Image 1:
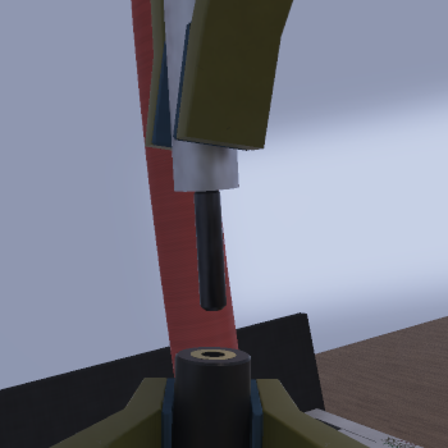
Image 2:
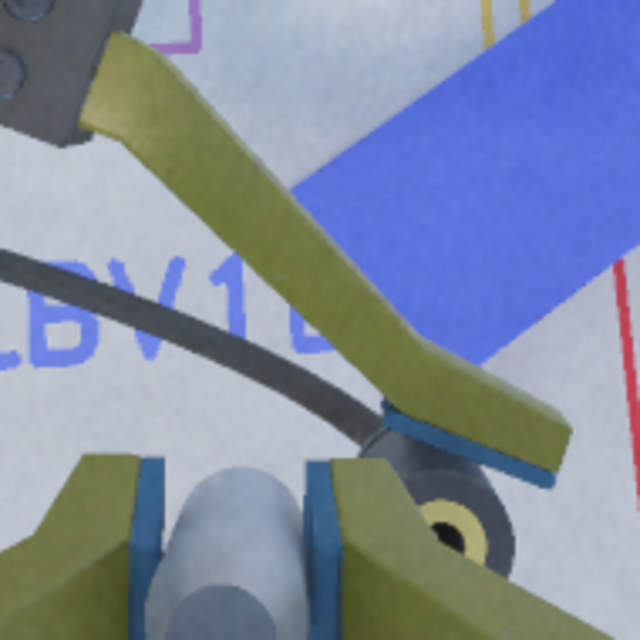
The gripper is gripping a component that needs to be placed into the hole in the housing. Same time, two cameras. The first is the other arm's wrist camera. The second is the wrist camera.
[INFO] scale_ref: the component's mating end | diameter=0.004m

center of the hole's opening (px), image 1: (213, 354)
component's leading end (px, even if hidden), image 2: (247, 498)
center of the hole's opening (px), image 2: (441, 546)
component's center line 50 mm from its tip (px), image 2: (224, 628)
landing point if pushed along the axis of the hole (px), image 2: (246, 468)
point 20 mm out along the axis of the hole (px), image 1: (215, 239)
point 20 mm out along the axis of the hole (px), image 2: (472, 617)

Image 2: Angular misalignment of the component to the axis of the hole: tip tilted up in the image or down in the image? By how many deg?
down, 5.7 degrees

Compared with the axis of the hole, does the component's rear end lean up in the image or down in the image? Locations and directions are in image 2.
up

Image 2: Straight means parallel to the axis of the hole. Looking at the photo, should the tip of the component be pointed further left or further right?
It should be pointed further left.

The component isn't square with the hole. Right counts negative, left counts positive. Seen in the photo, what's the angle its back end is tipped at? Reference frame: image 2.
2.3°
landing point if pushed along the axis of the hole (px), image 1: (212, 383)
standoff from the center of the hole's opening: 10.9 mm
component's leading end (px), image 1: (213, 308)
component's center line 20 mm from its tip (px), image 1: (206, 175)

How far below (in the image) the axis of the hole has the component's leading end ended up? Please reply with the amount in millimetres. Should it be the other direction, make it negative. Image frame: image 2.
-6.9

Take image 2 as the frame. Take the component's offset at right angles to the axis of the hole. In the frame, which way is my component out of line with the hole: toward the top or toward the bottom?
top
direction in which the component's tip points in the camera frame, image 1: [0.06, 1.00, -0.01]
